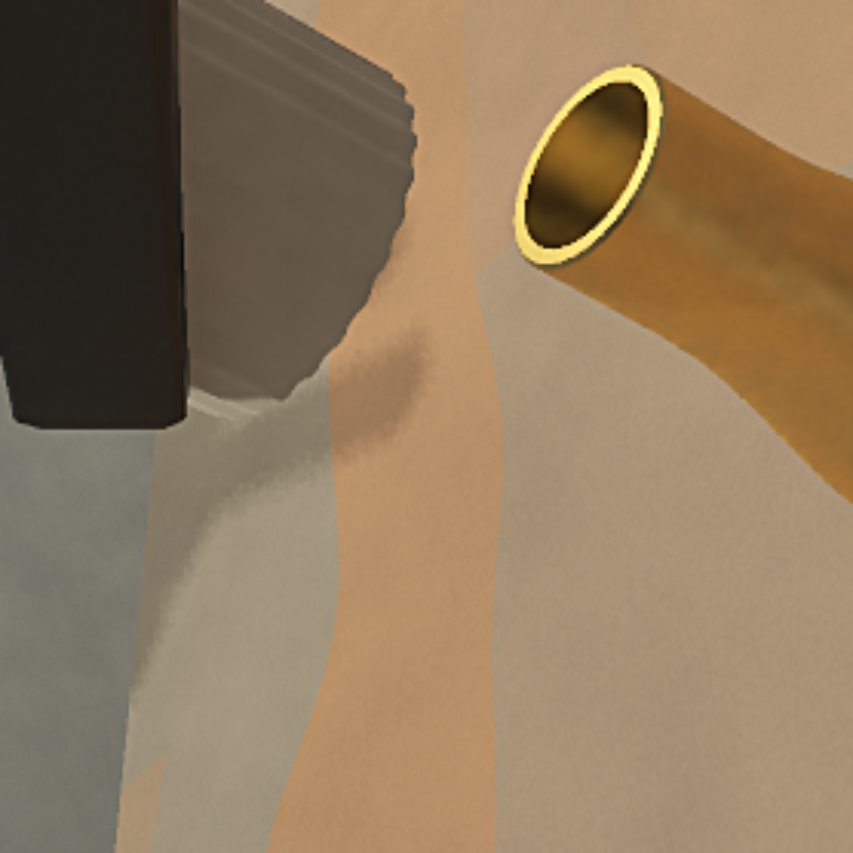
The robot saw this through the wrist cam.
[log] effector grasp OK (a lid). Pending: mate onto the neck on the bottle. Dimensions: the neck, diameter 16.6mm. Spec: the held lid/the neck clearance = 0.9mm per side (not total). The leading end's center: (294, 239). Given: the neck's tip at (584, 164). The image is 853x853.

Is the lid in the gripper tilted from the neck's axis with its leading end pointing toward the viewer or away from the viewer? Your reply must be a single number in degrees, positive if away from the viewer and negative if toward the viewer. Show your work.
If it were straight, the lid would be seen about 67° from end-on
It's seen about 64° from end-on
Its tail end leans 67 - 64 = 3° toward the viewer, so its leading end points away from the viewer
=> +3
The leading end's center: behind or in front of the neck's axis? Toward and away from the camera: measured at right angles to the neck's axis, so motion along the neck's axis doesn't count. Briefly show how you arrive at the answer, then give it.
Leading end at (294, 239), neck at (584, 164)
Gap along the axis ≈ 22.3 mm
Pushed straight on, it lands at (568, 383)
Its miss has a component of 92.1 px toward the viewer
Scale that way ≈ 7.36 px/mm
Offset = 92.1 / 7.36 = 12.5 mm
=> in front
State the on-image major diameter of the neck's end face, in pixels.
229 px
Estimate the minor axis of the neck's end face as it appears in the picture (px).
112 px
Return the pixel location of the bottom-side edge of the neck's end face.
(529, 264)
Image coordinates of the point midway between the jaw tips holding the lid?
(118, 233)
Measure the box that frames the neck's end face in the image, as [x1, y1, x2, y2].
[511, 62, 663, 267]
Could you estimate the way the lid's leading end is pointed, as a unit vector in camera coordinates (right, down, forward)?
[0.80, 0.43, 0.42]
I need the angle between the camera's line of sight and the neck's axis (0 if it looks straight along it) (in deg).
61 degrees
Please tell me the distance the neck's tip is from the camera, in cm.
14.0 cm
